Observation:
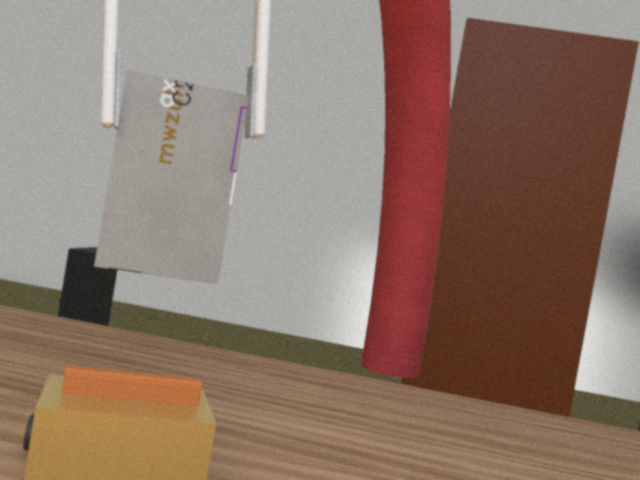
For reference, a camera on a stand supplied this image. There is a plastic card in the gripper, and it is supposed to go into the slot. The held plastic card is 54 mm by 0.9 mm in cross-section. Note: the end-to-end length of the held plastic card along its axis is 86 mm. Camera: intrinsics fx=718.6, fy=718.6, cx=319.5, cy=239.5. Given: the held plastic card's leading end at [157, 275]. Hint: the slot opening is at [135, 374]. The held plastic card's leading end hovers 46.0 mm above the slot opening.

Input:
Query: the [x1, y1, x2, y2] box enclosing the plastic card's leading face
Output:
[97, 266, 214, 283]
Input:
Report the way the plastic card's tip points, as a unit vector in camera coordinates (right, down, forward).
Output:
[-0.17, 0.99, 0.01]
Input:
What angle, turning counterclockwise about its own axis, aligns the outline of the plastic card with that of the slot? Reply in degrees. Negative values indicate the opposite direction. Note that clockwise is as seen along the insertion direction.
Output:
-2
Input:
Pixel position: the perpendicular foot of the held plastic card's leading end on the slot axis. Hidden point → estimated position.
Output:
[152, 273]
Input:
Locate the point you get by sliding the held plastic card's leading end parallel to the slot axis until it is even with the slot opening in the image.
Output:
[140, 377]
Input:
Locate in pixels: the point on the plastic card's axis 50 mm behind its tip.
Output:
[176, 163]
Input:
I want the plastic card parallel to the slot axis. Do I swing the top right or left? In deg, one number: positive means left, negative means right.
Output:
0
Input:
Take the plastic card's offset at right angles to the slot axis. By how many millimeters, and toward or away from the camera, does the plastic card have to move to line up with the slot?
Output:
4.5 mm away from the camera.
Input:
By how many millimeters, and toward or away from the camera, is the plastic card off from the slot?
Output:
4.5 mm toward the camera.
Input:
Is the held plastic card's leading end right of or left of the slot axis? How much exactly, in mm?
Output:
Right, 2.5 mm
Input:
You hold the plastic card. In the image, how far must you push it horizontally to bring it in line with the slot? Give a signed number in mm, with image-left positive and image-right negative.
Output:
+2.5 mm
